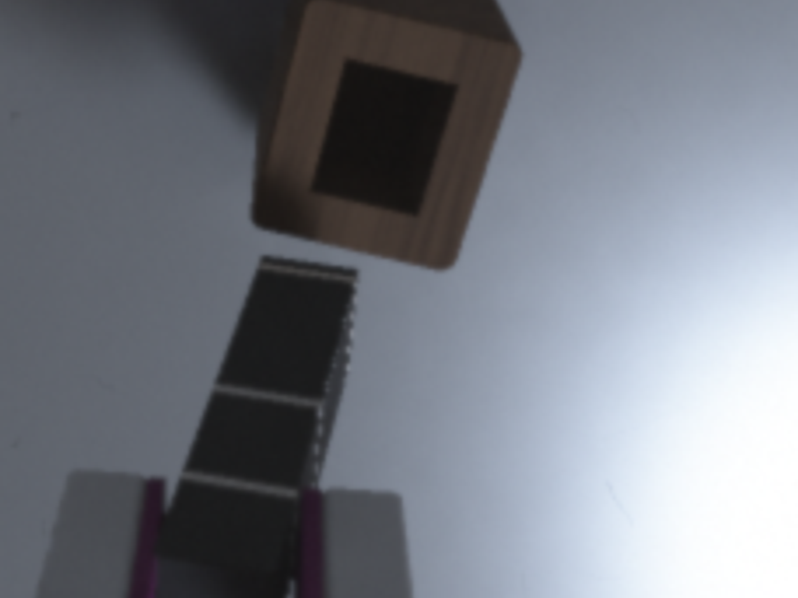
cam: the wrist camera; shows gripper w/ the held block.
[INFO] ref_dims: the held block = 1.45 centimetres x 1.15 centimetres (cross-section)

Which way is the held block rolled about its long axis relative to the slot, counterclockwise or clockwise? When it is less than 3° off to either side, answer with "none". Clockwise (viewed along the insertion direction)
counterclockwise

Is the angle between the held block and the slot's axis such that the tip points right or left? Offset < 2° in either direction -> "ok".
right

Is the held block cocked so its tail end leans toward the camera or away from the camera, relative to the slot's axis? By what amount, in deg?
away, 10.3°

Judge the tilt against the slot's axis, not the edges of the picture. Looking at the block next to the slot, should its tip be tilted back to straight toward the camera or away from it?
Its tip should be tilted back away from the camera.

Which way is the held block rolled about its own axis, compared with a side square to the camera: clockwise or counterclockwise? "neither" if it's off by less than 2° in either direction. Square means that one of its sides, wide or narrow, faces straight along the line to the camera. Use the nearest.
counterclockwise

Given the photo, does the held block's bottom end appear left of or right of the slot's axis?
left

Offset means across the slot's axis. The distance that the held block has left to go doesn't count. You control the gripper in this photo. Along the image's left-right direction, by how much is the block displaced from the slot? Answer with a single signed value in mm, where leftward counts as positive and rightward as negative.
+10.3 mm

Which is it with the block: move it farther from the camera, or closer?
Move it closer to the camera, 18.7 mm.

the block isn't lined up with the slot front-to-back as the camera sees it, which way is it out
back, away from the camera
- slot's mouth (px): (382, 139)
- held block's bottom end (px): (306, 311)
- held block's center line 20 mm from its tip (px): (274, 413)
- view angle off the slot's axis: 17.5°
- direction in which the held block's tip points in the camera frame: [0.22, -0.63, 0.75]
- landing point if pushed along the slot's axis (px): (306, 296)
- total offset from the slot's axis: 21.4 mm
